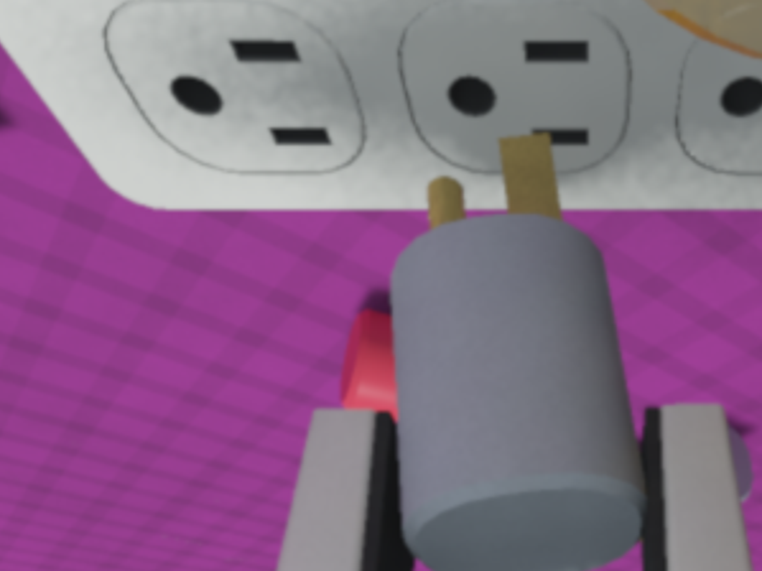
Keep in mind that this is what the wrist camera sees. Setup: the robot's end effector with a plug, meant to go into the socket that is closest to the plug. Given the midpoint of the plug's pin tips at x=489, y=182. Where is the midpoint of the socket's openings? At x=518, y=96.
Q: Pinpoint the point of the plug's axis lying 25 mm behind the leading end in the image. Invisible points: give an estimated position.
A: x=507, y=338
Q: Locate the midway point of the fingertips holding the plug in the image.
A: x=524, y=440
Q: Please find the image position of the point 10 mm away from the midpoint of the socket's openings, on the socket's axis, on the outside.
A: x=516, y=157
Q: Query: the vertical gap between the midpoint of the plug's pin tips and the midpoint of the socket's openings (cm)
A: 0.8
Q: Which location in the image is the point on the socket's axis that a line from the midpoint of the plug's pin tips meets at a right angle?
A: x=516, y=145
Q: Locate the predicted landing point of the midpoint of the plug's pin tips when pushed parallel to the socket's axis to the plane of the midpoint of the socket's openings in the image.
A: x=491, y=136
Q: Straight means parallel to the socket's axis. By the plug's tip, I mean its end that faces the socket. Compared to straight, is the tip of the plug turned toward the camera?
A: No
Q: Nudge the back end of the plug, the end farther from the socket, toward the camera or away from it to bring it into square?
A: Away from it
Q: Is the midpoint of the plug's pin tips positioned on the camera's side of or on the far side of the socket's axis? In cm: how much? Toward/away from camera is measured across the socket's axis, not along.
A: 0.7 cm to the far side
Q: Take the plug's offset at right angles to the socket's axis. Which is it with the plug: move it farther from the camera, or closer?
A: Move it closer to the camera, 7 mm.
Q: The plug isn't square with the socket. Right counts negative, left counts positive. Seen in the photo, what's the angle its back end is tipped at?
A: -7°
